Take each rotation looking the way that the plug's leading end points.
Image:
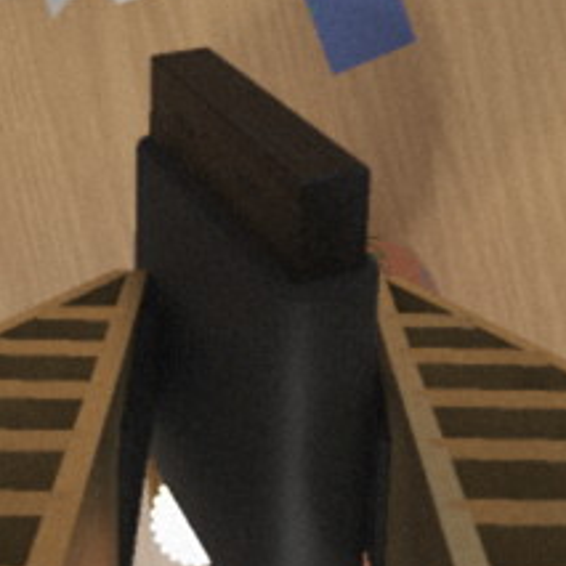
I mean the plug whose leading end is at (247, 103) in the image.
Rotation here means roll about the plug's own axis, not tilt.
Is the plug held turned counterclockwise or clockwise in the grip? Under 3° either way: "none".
clockwise
